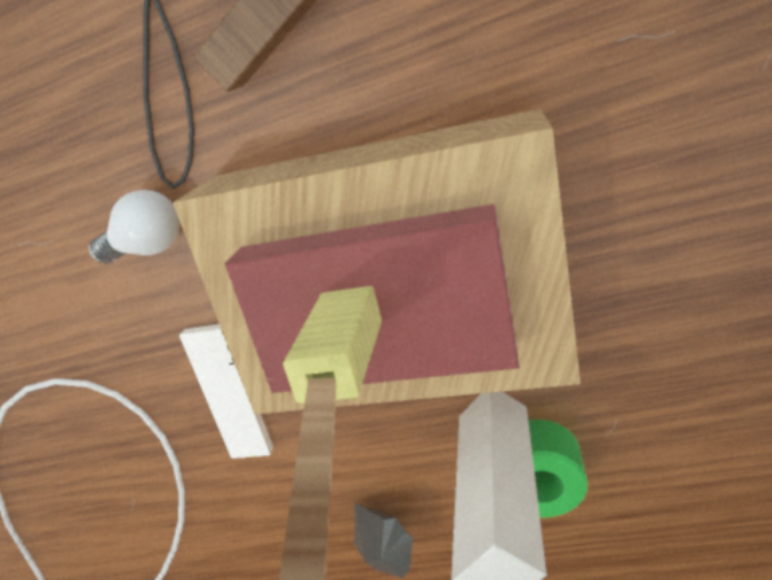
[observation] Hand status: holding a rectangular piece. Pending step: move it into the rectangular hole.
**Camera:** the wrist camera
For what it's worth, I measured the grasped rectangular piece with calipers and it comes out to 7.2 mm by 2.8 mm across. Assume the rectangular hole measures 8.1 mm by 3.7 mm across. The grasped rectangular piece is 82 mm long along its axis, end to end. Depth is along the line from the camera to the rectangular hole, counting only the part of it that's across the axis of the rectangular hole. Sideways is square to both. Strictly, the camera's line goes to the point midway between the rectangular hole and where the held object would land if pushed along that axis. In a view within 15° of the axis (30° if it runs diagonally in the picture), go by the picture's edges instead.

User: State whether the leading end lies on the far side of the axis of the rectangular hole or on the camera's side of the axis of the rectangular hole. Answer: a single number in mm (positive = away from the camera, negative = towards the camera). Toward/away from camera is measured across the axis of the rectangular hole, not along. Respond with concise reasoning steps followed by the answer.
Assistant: Leading end at [322, 383], rectangular hole at [320, 379]
Gap along the axis ≈ 6.2 mm
Pushed straight in, it lands at [328, 369]
Its miss has a component of 12.2 px towards the camera
Scale that way ≈ 3.05 px/mm
Offset = 12.2 / 3.05 = 4.0 mm
Answer: -4.0

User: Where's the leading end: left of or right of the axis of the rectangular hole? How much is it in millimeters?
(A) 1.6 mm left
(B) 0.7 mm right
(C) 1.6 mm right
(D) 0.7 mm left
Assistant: B

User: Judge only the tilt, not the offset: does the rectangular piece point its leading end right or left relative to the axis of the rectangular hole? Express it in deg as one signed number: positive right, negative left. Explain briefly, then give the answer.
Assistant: Leading end at [322, 383]
50 mm back along its center line: [306, 544]
If it were straight, that would be at [251, 552]
The difference has a component of 46.6 px right
At about 5.78 px/mm, that's 46.6 / 5.78 = 8.1 mm
Its tail end leans asin(8.1 / 50) = 9° that way, so its leading end points left
Answer: -9

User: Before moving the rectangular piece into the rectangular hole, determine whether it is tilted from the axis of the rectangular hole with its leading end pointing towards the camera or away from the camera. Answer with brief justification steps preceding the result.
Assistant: Leading end at [322, 383]
50 mm back along its center line: [306, 544]
If it were straight, that would be at [251, 552]
The difference has a component of 22.3 px towards the camera
At about 3.84 px/mm, that's 22.3 / 3.84 = 5.8 mm
Its tail end leans asin(5.8 / 50) = 7° that way, so its leading end points away from the camera
Answer: away

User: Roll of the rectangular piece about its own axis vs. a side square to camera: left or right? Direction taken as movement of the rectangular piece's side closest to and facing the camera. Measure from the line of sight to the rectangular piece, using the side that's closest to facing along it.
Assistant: left

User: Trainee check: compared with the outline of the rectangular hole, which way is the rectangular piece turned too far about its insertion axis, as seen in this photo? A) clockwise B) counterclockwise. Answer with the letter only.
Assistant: A
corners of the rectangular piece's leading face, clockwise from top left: [307, 378], [336, 378], [336, 387], [308, 388]
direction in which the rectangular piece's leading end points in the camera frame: [-0.03, -0.38, 0.92]
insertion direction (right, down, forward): [0.16, -0.42, 0.89]
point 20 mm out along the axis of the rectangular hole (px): [299, 429]
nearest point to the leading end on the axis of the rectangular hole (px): [314, 393]
